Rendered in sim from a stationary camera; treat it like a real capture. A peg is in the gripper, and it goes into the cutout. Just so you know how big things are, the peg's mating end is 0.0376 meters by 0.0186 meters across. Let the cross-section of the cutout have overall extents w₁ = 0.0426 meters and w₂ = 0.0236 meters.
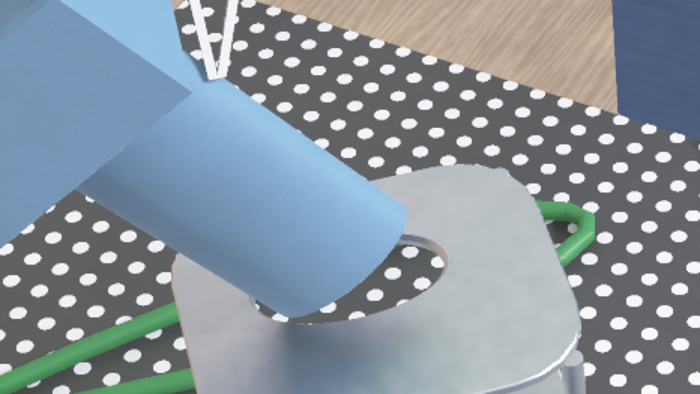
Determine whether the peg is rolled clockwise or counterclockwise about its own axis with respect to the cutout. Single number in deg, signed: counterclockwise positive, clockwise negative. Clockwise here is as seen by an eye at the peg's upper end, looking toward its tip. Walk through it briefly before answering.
Across its tip, its midline runs from (285, 307) to (404, 216)
Matched to the cutout, that would run from (285, 309) to (404, 213)
So it's rolled about 2° clockwise
Answer: -2

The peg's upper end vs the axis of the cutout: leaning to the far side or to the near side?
Near side

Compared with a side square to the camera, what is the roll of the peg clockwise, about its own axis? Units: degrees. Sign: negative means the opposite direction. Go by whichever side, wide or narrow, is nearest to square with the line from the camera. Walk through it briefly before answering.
Across its tip, its midline runs from (285, 307) to (404, 216)
Square to the camera, that would run from (299, 329) to (389, 195)
So it's rolled about 29° clockwise
Answer: 29

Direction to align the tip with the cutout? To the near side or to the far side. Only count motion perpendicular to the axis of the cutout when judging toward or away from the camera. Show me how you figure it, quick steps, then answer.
Tip at (344, 262), cutout at (349, 277)
Gap along the axis ≈ 11.5 mm
Pushed straight in, it lands at (351, 299)
Its miss has a component of 22.1 px to the near side
Scale that way ≈ 3.19 px/mm
Offset = 22.1 / 3.19 = 6.9 mm
Answer: Far side

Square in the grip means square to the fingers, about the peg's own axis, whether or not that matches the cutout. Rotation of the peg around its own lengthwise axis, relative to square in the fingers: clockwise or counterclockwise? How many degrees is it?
1° clockwise

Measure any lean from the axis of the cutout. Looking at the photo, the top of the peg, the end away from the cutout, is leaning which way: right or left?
left
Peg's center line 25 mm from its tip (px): (262, 208)
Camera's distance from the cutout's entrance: 48.0 cm
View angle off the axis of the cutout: 46°
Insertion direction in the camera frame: [-0.01, 0.65, 0.76]
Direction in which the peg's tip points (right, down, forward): [0.52, 0.38, 0.76]
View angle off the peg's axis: 52°
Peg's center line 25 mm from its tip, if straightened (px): (327, 175)
